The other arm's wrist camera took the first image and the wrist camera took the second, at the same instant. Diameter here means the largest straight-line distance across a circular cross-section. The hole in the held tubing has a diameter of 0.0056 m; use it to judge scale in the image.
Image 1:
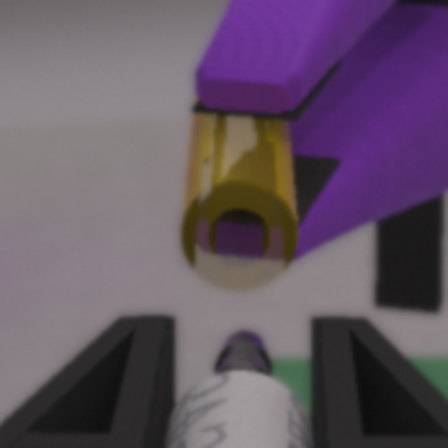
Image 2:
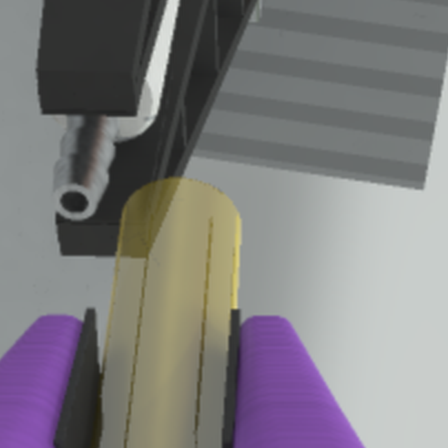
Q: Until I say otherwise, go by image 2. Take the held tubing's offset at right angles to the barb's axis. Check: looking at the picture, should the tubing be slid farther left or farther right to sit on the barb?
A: Farther left
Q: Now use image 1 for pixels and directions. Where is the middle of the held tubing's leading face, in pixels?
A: (239, 237)
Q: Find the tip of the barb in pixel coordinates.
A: (244, 351)
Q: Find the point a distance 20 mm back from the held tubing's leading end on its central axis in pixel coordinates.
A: (239, 164)
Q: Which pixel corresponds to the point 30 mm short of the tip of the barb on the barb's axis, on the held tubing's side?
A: (250, 237)
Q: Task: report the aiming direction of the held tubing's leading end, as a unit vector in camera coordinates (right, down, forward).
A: [-0.01, 0.18, -0.98]
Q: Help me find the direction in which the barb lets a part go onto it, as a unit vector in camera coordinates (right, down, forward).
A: [-0.03, 0.15, -0.99]
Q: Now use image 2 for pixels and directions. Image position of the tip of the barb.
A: (74, 202)
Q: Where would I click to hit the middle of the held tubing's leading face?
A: (181, 223)
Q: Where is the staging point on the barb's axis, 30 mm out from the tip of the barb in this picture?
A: (17, 439)
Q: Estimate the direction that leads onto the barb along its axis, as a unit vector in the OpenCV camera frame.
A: [0.06, -0.71, 0.70]
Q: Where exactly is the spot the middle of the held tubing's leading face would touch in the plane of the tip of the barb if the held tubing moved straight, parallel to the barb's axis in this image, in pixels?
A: (183, 209)
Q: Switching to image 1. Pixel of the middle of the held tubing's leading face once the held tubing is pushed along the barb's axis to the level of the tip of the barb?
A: (238, 245)
